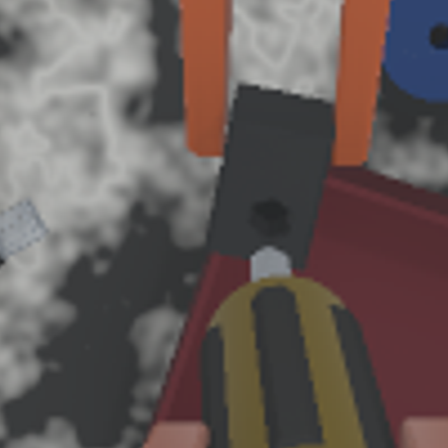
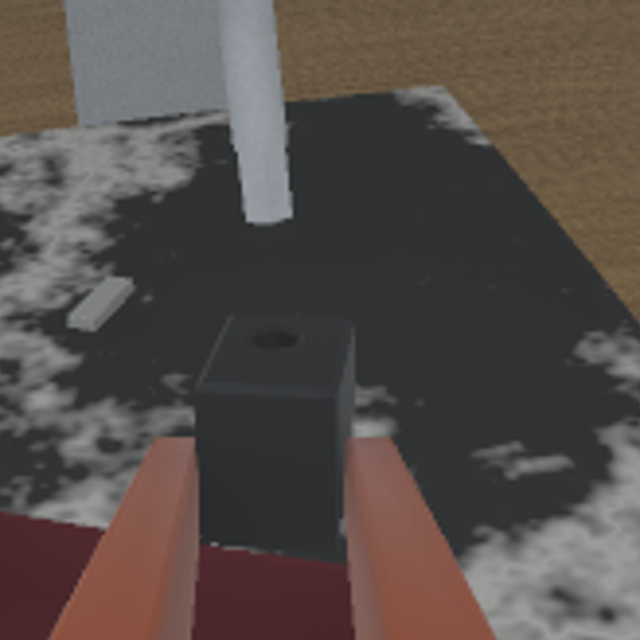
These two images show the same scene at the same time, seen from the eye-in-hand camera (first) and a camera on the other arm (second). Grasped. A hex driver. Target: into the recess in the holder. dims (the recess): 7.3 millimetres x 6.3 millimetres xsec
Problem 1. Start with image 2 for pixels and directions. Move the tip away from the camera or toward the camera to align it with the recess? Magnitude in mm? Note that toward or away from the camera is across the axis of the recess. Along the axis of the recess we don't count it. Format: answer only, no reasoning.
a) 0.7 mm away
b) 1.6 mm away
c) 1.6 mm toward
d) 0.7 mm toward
c

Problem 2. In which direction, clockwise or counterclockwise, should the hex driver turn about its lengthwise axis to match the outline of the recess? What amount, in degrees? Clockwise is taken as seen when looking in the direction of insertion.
Can't tell exactly from this view: somewhere between 27° clockwise and 1° counterclockwise. A closer look or another angle would help.

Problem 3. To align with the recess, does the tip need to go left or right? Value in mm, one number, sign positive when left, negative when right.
-0.5

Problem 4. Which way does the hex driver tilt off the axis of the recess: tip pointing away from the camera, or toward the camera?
away

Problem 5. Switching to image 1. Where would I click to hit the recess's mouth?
[269, 219]

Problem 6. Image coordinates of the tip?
[268, 265]

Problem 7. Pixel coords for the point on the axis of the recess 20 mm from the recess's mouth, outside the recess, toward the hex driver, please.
[265, 264]

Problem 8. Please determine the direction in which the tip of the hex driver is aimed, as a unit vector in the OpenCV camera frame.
[-0.08, -0.33, 0.94]

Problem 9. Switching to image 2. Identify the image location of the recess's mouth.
[274, 337]

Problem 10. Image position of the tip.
[268, 216]

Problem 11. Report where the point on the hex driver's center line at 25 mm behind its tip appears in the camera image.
[248, 32]

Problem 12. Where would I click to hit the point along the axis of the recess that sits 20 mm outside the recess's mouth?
[272, 195]

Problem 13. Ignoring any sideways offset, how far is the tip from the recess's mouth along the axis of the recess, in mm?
16.6 mm

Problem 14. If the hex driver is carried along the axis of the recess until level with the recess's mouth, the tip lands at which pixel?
[270, 332]

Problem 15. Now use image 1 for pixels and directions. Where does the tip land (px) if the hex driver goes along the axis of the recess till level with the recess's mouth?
[272, 228]

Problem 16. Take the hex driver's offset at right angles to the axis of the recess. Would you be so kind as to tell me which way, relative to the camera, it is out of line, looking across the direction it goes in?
Away from the camera
